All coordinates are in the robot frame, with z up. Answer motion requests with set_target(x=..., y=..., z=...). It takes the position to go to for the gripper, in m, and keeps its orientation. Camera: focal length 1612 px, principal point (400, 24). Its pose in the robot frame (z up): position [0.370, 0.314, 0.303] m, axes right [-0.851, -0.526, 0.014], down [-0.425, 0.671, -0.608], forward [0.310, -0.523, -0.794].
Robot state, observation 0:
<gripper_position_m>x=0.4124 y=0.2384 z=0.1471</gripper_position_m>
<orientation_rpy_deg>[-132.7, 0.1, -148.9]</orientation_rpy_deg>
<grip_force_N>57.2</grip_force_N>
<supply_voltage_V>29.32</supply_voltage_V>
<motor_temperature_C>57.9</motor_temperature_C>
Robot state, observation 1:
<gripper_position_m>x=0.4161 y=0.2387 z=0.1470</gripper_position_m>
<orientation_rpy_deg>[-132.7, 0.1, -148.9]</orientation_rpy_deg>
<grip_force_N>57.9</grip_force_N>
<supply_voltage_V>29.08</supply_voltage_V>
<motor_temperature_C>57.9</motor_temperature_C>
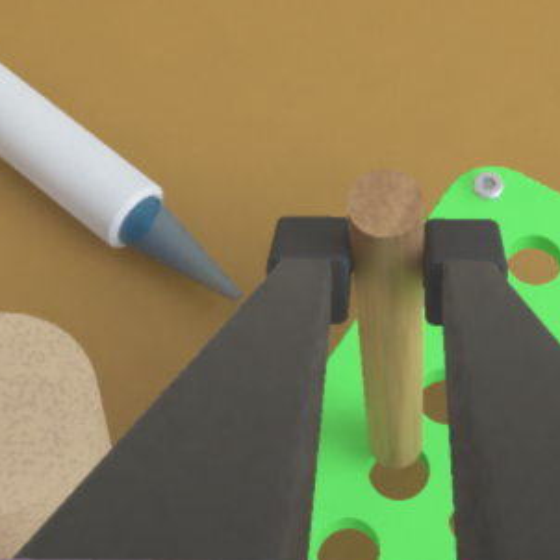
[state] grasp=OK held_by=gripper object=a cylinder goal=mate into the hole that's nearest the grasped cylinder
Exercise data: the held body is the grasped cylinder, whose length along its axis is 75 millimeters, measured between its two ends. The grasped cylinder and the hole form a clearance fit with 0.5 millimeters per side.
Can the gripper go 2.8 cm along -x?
set_target(x=0.3881, y=0.2387, z=0.1470)
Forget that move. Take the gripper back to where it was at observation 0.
set_target(x=0.4124, y=0.2384, z=0.1471)
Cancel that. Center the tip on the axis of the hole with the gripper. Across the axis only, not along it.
set_target(x=0.4140, y=0.2411, z=0.1470)
